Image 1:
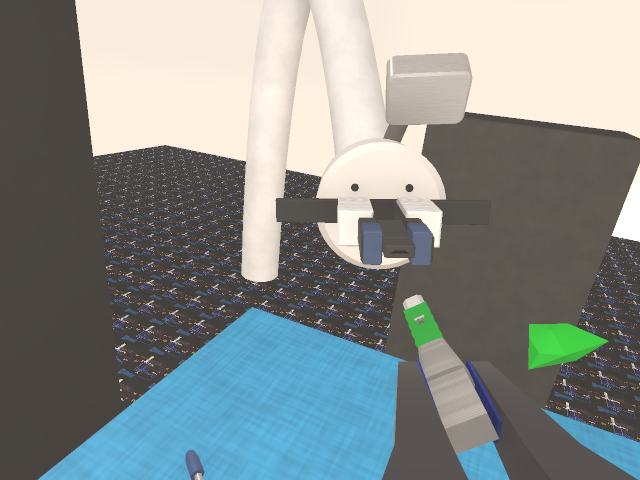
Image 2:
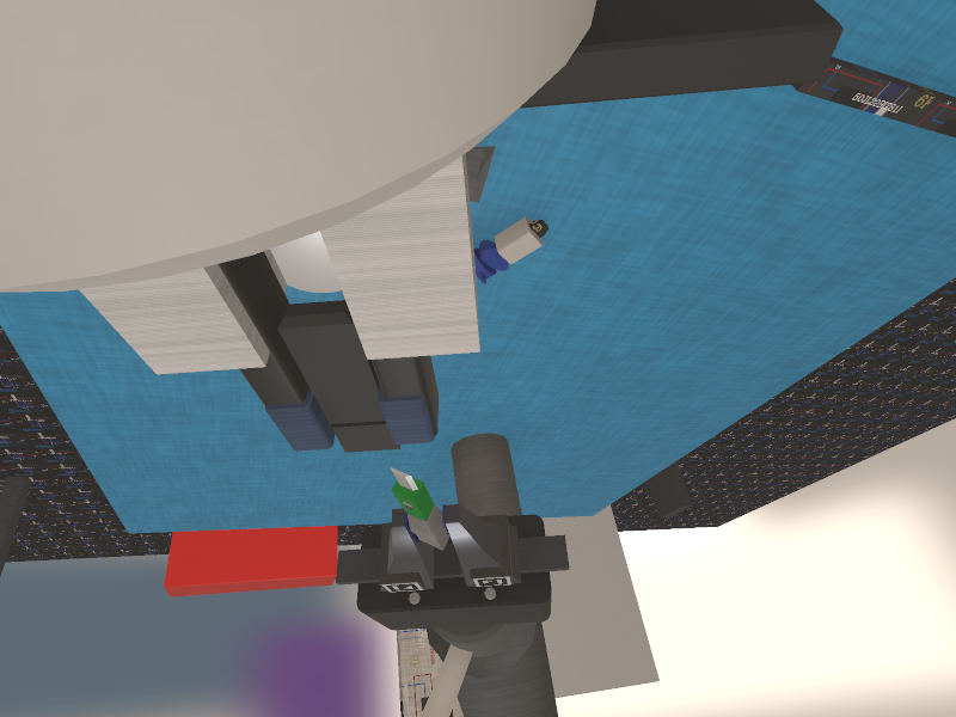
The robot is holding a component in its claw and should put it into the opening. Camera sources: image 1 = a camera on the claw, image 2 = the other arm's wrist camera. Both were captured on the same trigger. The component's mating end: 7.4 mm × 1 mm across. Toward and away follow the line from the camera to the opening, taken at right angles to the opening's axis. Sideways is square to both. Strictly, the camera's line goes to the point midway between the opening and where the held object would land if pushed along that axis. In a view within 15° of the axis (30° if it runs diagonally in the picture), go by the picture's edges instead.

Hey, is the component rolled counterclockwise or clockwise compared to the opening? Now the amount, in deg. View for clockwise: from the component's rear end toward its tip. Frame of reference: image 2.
Counterclockwise, 27°
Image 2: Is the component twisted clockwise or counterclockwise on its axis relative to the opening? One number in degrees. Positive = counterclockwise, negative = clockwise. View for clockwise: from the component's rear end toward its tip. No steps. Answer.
+27
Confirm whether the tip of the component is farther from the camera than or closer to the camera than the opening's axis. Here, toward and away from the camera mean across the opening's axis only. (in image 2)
Farther
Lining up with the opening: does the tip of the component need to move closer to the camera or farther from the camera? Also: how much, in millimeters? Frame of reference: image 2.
Closer, 6.3 mm
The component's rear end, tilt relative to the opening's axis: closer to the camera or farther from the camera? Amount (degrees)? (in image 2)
Farther, 2°
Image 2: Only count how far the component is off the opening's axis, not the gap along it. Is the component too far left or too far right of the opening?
right
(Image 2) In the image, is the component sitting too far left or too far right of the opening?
Right
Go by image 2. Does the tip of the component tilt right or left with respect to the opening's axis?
Left
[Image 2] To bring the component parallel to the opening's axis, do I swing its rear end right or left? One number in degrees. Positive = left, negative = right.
+4
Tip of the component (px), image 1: (411, 298)
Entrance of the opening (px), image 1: (400, 252)
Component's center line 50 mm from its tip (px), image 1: (451, 391)
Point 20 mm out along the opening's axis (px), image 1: (407, 268)
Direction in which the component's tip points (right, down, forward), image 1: [0.00, -0.34, 0.94]
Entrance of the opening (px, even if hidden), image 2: (374, 440)
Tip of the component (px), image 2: (399, 472)
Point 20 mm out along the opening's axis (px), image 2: (389, 476)
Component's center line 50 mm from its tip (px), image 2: (429, 524)
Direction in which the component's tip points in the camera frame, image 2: [-0.12, -0.57, -0.82]
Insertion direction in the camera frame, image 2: [-0.07, -0.61, -0.79]
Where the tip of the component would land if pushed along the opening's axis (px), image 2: (376, 416)
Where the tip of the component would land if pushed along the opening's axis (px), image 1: (399, 266)
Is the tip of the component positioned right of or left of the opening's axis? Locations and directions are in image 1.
Left
